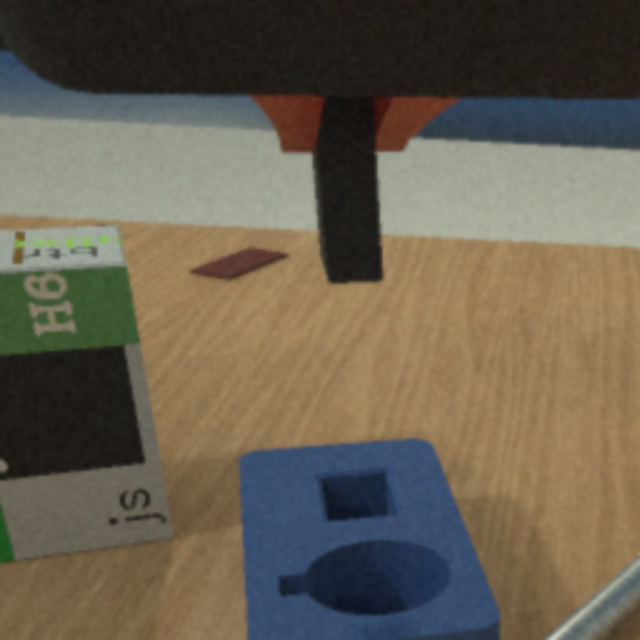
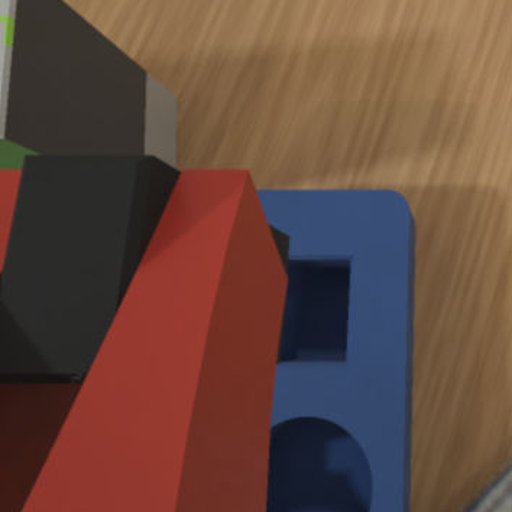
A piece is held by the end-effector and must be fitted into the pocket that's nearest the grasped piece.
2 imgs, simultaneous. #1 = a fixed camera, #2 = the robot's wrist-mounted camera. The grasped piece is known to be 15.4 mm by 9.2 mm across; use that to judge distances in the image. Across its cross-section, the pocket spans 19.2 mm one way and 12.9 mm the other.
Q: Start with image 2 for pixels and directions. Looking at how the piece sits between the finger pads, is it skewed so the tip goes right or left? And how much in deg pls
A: 0°
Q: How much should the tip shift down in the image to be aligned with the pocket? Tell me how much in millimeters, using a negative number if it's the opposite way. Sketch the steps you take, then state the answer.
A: Tip at [250, 298], pocket at [314, 309]
Gap along the axis ≈ 43.6 mm
Pushed straight in, it lands at [321, 312]
Its miss has a component of 2.6 px down in the image
Scale that way ≈ 5.4 px/mm
Offset = 2.6 / 5.4 = 0.5 mm
Final answer: -0.5
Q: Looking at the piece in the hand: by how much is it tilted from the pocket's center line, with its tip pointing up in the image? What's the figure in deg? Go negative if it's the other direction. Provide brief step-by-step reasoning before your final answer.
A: Tip at [250, 298]
30 mm back along its center line: [133, 276]
If it were straight, that would be at [134, 276]
The difference has a component of 0.0 px up in the image
At about 12.59 px/mm, that's 0.0 / 12.59 = 0.0 mm
Its tail end leans asin(0.0 / 30) = 0° that way
Final answer: 0
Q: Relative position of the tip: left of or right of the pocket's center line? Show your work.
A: Tip at [250, 298], pocket at [314, 309]
Gap along the axis ≈ 43.6 mm
Pushed straight in, it lands at [321, 312]
Its miss has a component of 8.0 px right
Scale that way ≈ 5.26 px/mm
Offset = 8.0 / 5.26 = 1.5 mm
Final answer: right
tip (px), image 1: [351, 271]
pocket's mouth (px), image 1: [358, 493]
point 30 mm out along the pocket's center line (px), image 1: [347, 345]
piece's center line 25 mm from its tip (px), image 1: [340, 118]
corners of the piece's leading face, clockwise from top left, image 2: [224, 242], [285, 242], [276, 357], [213, 357]
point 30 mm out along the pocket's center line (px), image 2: [269, 300]
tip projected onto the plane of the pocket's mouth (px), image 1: [366, 493]
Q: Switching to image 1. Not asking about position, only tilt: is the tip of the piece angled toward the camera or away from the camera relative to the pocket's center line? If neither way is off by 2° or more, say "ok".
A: ok
